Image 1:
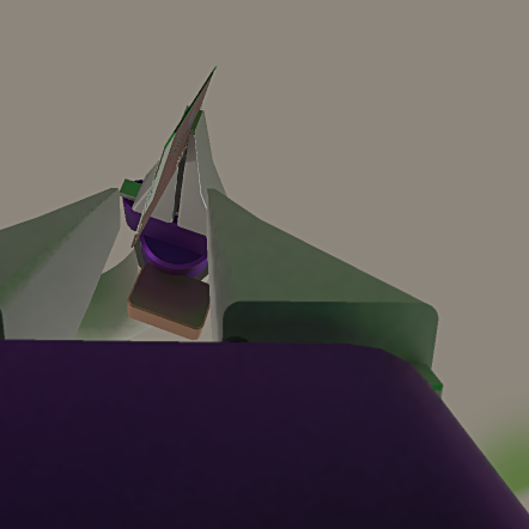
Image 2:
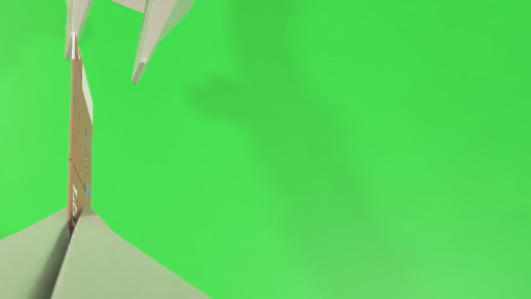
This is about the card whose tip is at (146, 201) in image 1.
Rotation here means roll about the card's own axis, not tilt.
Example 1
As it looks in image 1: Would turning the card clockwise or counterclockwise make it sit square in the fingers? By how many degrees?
Counterclockwise, 5.5°
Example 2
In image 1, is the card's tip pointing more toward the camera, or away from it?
Toward
